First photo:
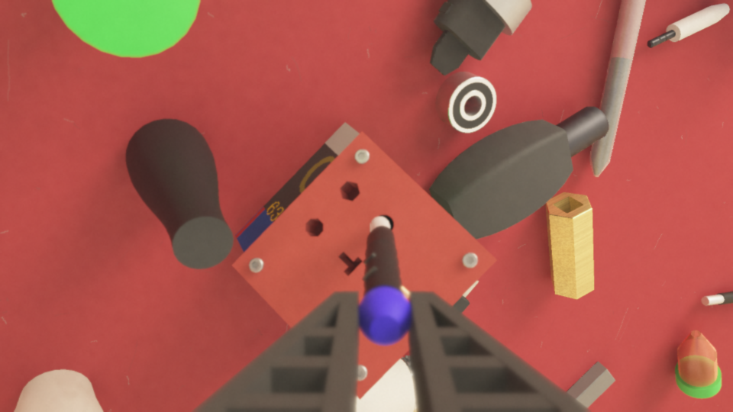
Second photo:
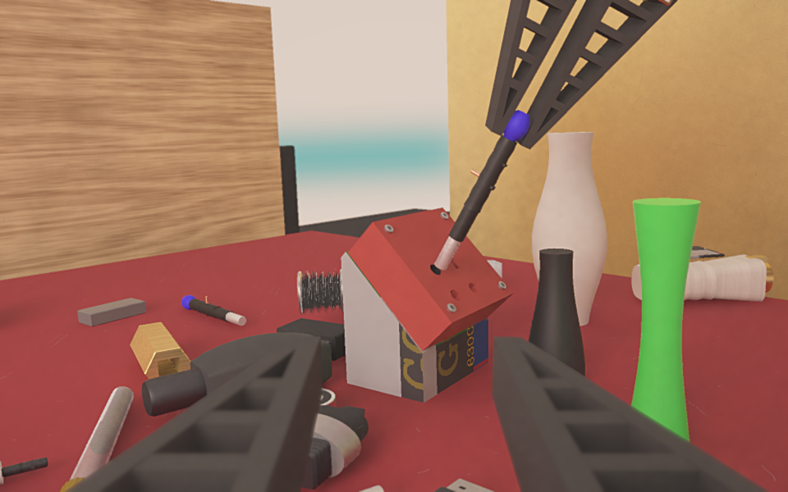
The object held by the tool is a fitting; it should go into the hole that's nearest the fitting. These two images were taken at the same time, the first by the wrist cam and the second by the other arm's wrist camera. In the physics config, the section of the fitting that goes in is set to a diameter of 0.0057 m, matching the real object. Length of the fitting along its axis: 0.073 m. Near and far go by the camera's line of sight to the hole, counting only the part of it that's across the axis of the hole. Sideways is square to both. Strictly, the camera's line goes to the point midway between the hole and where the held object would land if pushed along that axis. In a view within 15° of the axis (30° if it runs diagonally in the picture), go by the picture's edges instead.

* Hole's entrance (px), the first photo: [384, 224]
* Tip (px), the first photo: [379, 225]
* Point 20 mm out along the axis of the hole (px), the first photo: [376, 219]
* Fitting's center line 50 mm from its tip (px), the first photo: [382, 282]
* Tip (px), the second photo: [440, 266]
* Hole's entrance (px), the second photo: [435, 269]
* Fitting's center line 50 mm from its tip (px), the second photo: [495, 164]
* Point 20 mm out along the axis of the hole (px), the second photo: [463, 239]
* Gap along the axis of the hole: 2 mm
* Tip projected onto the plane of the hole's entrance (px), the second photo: [437, 269]
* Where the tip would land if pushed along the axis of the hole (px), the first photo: [380, 226]
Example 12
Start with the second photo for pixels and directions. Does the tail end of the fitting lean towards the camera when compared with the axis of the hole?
No
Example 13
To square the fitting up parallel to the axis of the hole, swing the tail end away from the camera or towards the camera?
Towards
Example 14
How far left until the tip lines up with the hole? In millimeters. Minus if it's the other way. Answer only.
1
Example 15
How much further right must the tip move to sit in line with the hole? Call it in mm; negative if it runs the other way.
-1
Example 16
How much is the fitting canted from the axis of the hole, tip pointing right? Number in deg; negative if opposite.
14
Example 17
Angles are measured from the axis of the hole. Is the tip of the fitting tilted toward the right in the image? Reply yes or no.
yes
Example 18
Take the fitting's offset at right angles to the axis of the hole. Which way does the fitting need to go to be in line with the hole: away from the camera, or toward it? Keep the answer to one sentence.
It needs to go toward the camera.
